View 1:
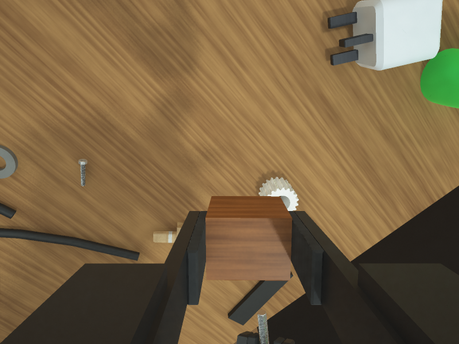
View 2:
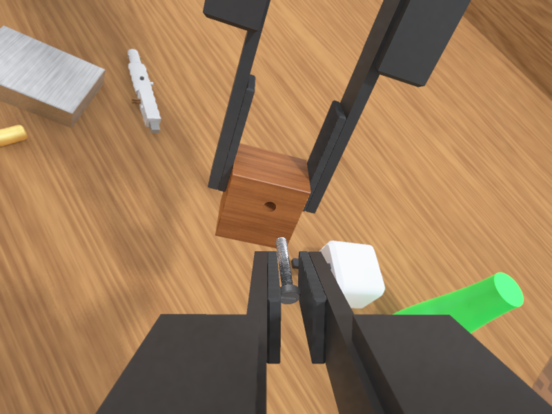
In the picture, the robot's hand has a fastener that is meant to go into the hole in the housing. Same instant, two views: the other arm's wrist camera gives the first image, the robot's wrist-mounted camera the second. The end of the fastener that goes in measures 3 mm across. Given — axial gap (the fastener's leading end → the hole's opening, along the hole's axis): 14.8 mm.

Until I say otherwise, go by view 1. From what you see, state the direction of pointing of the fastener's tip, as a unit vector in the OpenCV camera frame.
[-0.10, -0.97, -0.22]
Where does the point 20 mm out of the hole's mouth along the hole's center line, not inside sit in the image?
[251, 326]
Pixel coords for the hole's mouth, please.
[252, 267]
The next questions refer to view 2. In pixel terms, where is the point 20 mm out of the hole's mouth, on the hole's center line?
[269, 253]
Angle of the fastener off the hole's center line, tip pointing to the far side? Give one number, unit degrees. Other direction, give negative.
-5
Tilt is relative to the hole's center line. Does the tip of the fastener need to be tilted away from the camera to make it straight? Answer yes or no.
yes
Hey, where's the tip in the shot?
[281, 240]
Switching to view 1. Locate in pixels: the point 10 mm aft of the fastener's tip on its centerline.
[264, 339]
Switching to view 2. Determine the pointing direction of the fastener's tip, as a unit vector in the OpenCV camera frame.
[-0.09, -0.67, 0.73]
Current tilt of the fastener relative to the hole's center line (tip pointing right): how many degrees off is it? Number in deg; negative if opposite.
-5
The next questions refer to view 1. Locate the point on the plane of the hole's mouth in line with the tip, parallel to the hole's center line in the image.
[262, 268]
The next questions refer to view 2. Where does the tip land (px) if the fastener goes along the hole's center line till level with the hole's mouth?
[279, 207]
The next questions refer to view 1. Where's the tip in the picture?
[261, 312]
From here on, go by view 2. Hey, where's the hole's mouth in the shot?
[269, 206]
